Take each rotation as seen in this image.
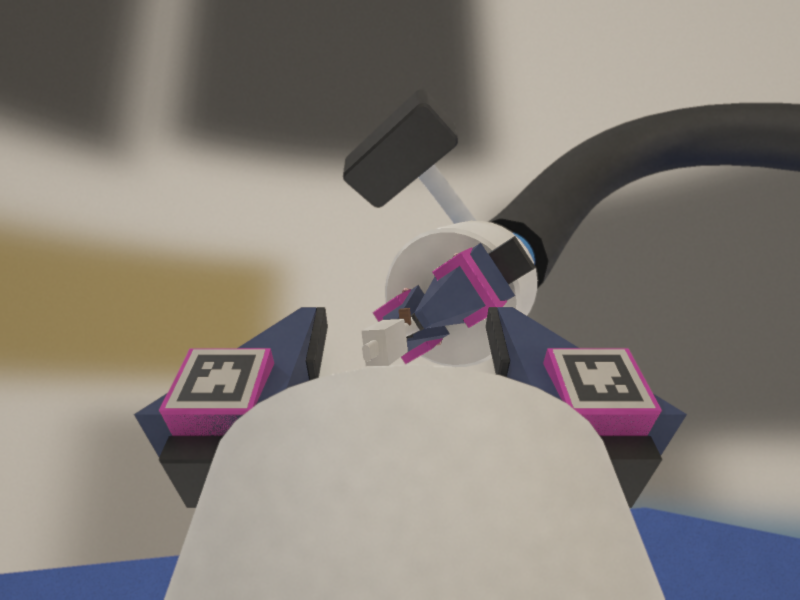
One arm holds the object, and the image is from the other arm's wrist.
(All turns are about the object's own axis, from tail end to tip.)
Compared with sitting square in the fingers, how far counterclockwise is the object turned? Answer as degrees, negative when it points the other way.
-27
